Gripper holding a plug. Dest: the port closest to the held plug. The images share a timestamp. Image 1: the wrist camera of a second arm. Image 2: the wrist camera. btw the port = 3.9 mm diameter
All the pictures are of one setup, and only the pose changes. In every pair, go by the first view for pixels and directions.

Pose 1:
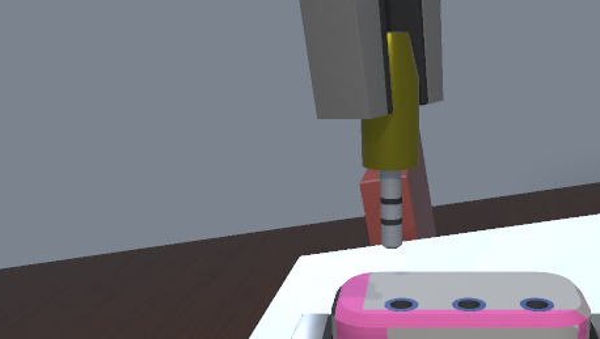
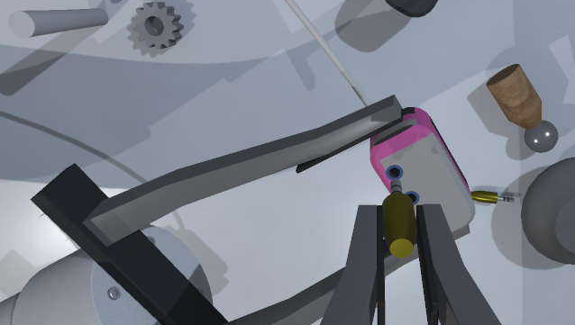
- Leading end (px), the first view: (391, 246)
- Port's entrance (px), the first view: (401, 304)

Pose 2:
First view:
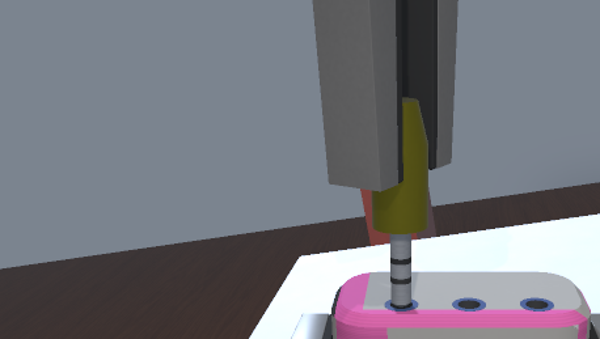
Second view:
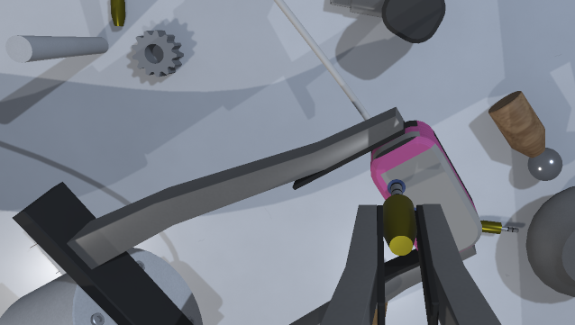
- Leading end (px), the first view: (401, 303)
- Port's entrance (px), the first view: (401, 304)

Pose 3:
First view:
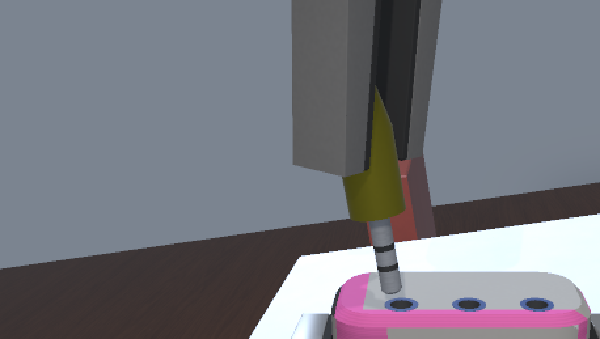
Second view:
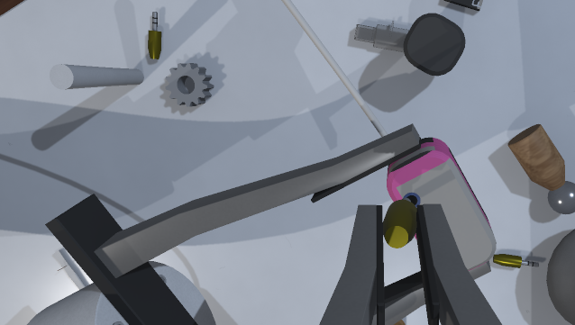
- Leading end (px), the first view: (392, 291)
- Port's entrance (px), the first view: (401, 304)

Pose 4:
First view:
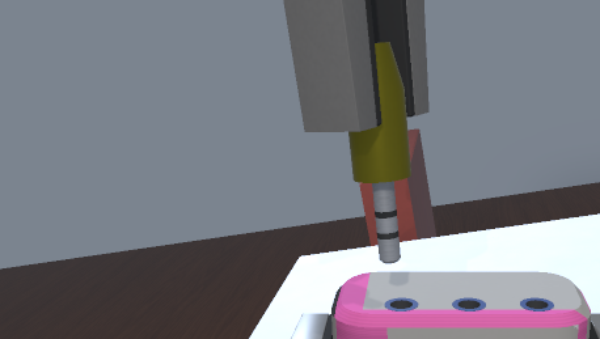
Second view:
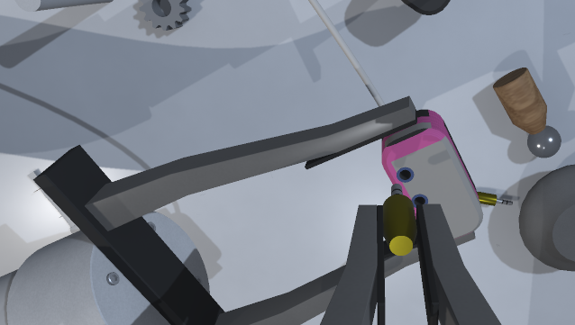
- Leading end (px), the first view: (390, 261)
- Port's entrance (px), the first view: (401, 304)

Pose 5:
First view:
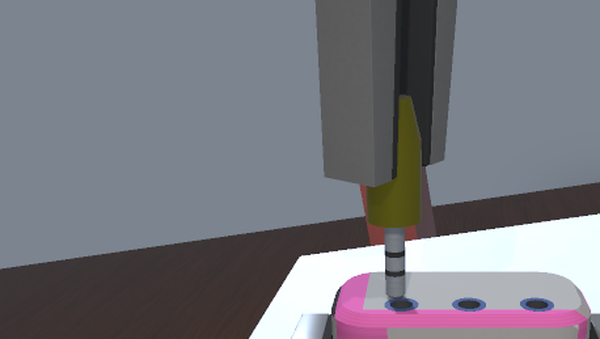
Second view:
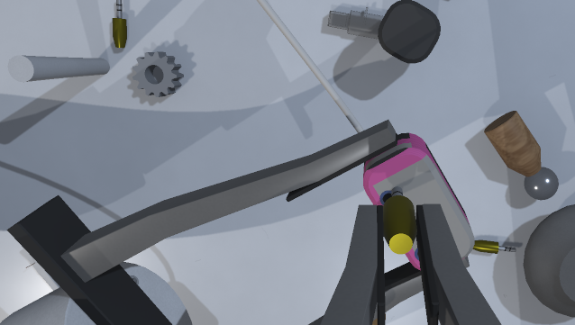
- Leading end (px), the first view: (395, 295)
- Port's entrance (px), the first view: (401, 304)

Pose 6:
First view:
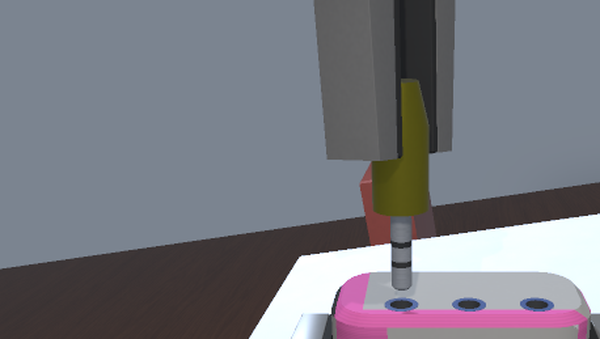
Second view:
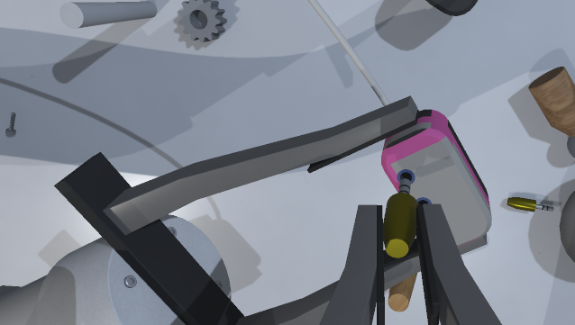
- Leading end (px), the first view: (401, 287)
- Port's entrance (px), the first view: (401, 304)
